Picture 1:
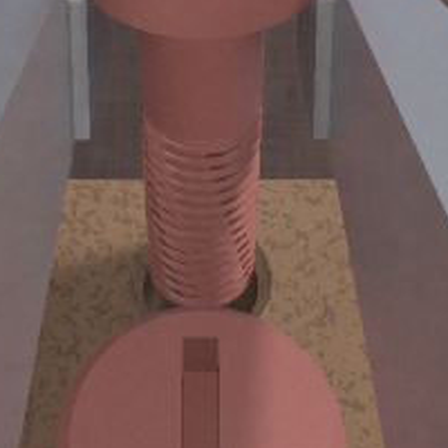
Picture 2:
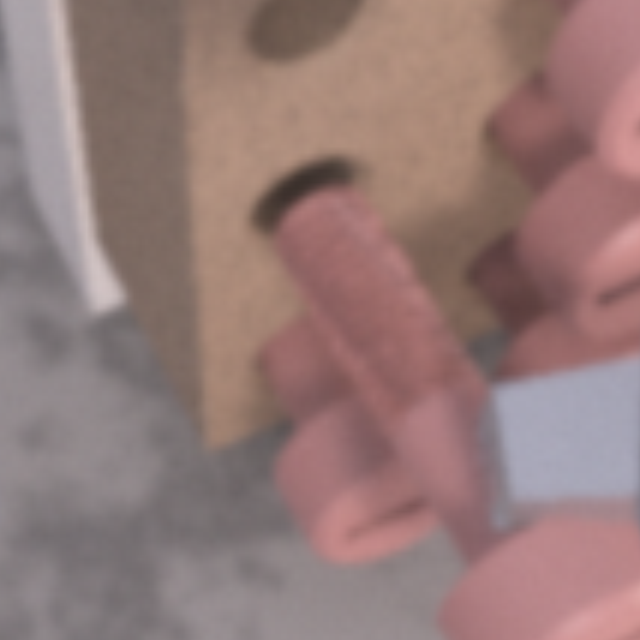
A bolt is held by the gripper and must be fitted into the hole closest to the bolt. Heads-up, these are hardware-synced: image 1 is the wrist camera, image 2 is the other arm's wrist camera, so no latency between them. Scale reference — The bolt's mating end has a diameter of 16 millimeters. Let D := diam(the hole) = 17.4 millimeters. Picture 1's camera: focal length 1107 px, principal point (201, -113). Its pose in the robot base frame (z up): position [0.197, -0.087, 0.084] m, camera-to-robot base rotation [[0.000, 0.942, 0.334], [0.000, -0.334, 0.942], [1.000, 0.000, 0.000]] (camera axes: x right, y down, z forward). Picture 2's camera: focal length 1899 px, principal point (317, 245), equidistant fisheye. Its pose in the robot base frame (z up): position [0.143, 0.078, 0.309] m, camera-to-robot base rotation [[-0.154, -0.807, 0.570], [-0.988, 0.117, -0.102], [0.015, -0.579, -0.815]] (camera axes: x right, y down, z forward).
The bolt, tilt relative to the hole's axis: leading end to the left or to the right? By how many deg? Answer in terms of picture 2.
0°
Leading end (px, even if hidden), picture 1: (201, 264)
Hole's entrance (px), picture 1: (200, 277)
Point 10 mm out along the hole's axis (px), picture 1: (200, 237)
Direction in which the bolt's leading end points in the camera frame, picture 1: [0.00, 0.79, 0.61]
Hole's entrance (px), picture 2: (308, 206)
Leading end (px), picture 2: (318, 222)
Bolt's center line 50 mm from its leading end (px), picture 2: (488, 491)
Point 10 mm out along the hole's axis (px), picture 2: (339, 255)
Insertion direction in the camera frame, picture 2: [-0.45, -0.73, 0.51]
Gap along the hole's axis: 3.3 mm
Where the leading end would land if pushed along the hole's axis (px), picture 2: (308, 205)
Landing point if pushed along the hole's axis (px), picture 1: (201, 277)
